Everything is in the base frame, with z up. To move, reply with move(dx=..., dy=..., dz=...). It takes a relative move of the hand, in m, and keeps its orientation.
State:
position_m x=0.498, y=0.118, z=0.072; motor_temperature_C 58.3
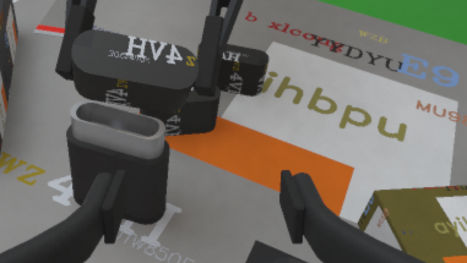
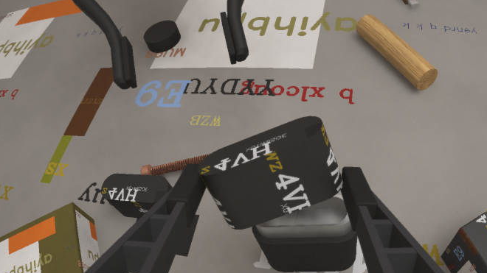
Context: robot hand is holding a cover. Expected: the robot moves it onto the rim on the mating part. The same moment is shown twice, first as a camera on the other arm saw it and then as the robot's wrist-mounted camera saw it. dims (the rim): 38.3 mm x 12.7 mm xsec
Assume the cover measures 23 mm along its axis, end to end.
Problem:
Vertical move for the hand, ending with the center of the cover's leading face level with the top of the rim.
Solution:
move(dx=0.000, dy=0.000, dz=-0.015)
